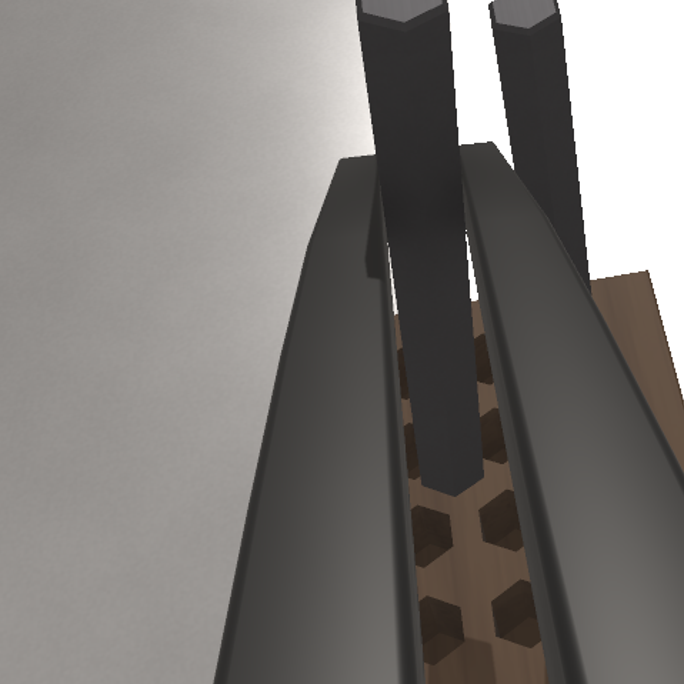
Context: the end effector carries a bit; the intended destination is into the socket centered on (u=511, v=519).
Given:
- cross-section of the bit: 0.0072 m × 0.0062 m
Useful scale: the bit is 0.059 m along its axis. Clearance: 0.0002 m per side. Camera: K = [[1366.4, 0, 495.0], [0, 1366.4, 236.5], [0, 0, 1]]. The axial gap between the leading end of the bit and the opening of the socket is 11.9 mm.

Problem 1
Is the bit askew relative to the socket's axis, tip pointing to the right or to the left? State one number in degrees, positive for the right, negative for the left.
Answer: -5

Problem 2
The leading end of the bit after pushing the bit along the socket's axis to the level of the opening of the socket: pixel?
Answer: [467, 528]

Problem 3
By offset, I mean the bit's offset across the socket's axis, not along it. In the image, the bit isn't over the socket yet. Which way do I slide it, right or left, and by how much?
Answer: Right, 4.7 mm

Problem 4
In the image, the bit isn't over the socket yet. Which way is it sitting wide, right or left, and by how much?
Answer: Left, 4.7 mm

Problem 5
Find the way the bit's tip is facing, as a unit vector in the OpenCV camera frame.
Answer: [0.03, 0.67, 0.74]

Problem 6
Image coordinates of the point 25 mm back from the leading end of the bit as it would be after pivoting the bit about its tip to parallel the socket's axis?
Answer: [409, 314]

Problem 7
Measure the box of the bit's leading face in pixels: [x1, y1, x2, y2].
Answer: [423, 444, 479, 493]

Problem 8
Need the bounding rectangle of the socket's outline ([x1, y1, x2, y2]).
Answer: [478, 490, 544, 550]

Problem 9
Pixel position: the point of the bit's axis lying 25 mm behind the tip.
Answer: [434, 309]

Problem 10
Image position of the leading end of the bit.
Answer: [451, 468]
